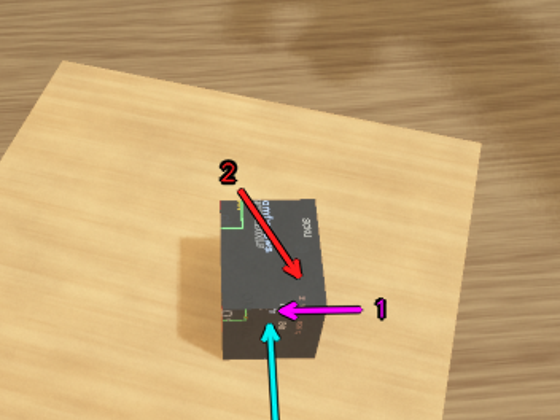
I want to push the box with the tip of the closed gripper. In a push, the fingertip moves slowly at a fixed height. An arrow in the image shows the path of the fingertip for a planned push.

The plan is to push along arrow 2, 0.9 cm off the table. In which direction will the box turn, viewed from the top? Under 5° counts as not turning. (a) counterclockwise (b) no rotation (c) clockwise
c
